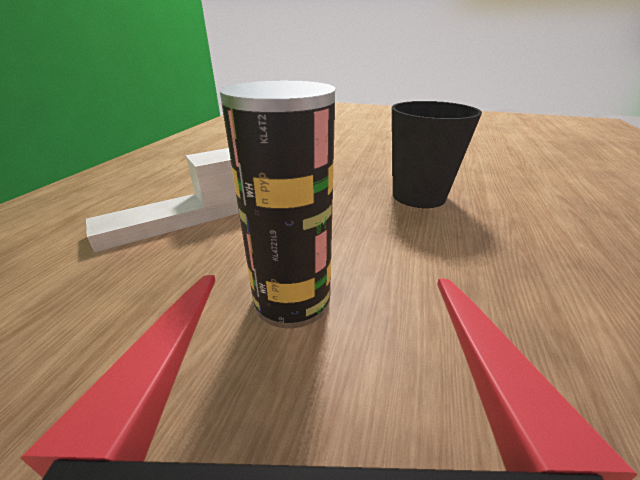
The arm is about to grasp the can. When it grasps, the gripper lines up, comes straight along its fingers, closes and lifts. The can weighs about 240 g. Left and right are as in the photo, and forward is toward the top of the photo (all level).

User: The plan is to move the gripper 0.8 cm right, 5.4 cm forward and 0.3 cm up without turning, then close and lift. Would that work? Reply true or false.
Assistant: false

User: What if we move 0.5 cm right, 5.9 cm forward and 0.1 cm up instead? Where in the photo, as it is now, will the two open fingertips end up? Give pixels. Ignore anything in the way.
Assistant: (251, 211) and (415, 212)

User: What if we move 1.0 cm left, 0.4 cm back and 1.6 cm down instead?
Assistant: (195, 310) and (409, 314)
